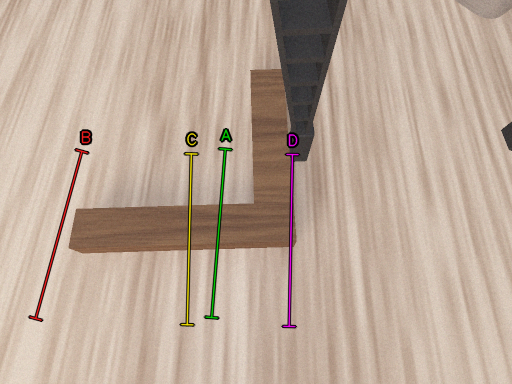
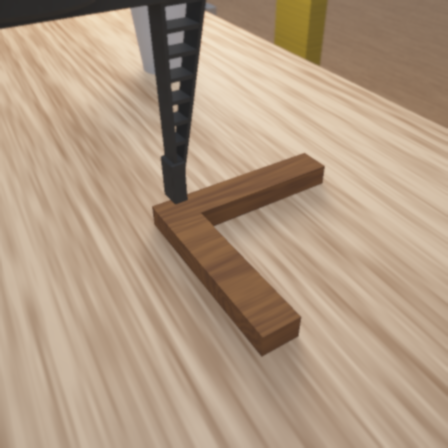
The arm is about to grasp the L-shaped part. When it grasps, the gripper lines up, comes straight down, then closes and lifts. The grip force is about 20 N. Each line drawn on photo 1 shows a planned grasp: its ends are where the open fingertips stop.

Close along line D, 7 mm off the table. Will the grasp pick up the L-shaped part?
No.
